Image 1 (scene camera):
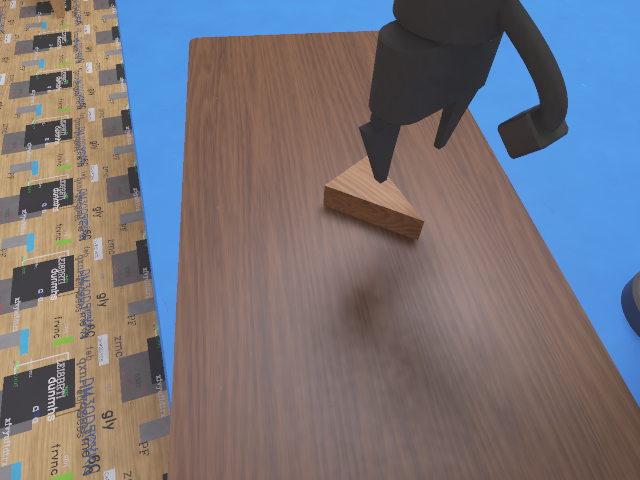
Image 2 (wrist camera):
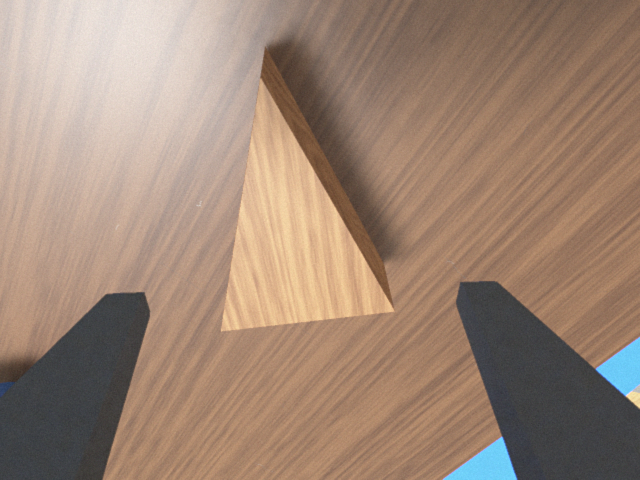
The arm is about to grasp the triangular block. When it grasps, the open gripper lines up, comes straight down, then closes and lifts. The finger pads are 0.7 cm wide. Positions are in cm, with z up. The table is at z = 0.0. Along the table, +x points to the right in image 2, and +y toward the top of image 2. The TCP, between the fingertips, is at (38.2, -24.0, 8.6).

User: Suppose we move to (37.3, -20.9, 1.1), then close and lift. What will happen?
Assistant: The fingers miss it, and close on air.

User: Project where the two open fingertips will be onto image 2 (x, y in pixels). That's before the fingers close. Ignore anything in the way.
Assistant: (154, 30) and (375, 27)
